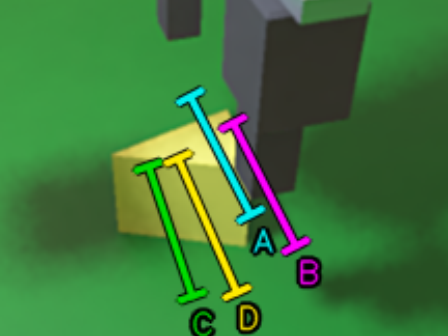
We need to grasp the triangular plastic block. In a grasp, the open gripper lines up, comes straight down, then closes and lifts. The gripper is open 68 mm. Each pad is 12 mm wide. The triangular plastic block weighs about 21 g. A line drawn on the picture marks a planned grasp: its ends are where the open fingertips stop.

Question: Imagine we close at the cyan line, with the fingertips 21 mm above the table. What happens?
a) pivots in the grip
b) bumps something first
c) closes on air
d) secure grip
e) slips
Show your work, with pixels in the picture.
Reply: Open fingertips: [190, 96] and [250, 214]
Way in: clear.
The fingers overlap it by 14 mm from their tips.
Width at the pads: 30 mm
Once gripped, the pads press on it head-on.
Weight: about 21 g
Center of mass: [196, 183], 12 mm horizontally from the middle of where it's gripped
The pads can hold that.
Answer: d
